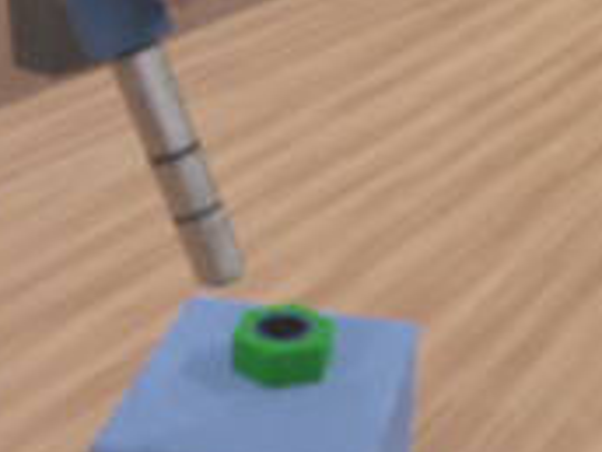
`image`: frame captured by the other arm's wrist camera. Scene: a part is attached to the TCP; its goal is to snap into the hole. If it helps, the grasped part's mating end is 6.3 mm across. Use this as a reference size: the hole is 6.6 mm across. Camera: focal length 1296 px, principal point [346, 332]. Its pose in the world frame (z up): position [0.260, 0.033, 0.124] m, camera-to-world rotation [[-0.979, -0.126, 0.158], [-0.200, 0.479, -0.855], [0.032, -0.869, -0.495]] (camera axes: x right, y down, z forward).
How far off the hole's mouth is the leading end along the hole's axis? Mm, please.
10 mm
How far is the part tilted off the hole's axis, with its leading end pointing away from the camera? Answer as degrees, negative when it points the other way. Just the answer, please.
-8
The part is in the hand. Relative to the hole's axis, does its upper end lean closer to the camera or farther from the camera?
Farther
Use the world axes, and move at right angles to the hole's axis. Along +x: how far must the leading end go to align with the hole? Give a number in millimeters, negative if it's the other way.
-5
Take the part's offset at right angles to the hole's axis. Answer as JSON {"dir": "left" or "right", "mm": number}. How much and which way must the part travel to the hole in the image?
{"dir": "right", "mm": 7}
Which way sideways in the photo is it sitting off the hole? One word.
left
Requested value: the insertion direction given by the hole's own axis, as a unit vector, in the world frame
[0.00, 0.00, -1.00]
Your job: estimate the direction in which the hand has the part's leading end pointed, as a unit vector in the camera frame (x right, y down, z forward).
[0.32, 0.88, 0.37]
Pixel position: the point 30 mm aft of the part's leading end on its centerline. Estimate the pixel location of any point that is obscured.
[131, 43]
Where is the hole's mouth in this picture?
[282, 327]
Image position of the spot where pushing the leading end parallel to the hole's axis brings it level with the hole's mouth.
[225, 353]
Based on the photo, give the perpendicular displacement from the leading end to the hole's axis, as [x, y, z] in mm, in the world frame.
[-5.3, -8.2, 0.0]
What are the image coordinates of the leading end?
[224, 280]
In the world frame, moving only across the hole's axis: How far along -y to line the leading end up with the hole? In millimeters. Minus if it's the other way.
+8
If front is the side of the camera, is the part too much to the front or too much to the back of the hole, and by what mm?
Too much to the front, 7 mm.
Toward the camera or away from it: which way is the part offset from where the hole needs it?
Toward
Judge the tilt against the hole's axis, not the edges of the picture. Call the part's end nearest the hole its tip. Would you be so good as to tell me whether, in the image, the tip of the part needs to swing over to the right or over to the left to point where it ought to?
It needs to swing 20° over to the left.
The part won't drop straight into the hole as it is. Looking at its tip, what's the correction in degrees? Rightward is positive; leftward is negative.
-20°
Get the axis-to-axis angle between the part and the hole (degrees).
21°
